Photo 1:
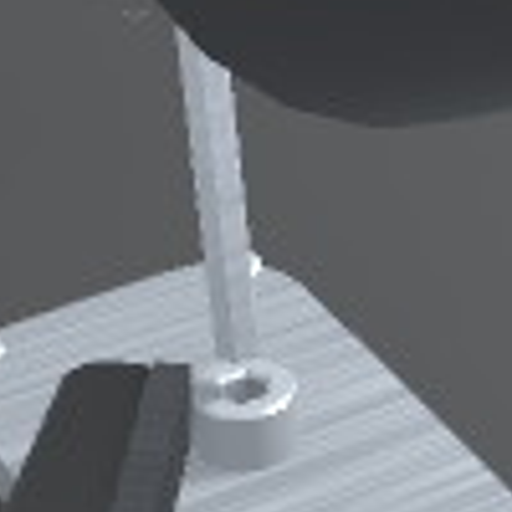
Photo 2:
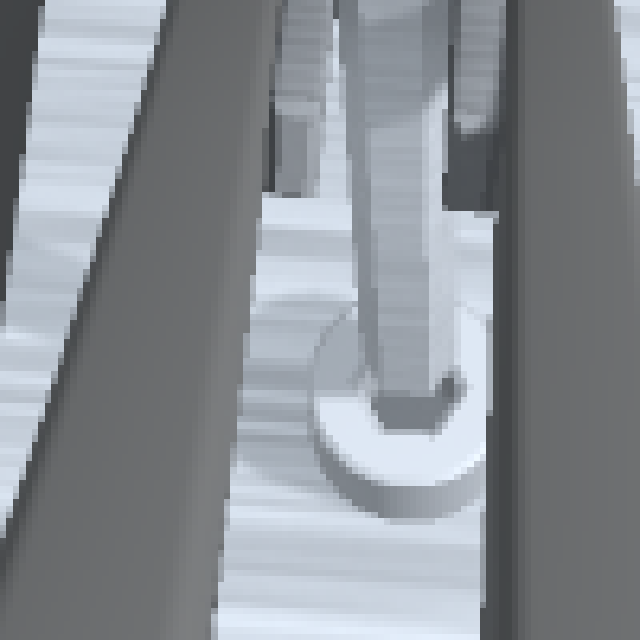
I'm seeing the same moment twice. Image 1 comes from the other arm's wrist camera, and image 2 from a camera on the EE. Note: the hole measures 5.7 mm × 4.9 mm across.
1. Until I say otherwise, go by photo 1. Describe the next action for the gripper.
It's lined up and straight, so slide it straight in.
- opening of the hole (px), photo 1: (242, 386)
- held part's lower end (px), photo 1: (238, 352)
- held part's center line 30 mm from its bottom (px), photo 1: (210, 116)
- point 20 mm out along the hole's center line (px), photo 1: (225, 233)
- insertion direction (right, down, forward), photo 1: [0.06, 0.86, 0.50]
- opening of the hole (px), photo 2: (409, 383)
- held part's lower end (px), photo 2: (408, 356)
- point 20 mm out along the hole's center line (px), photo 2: (406, 262)
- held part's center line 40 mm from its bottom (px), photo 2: (398, 75)
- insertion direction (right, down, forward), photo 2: [0.04, 0.51, 0.86]
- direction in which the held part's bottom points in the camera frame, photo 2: [0.05, 0.51, 0.86]
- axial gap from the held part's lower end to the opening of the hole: 5 mm
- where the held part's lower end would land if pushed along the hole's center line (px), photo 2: (409, 382)
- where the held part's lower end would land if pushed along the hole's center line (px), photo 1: (242, 386)
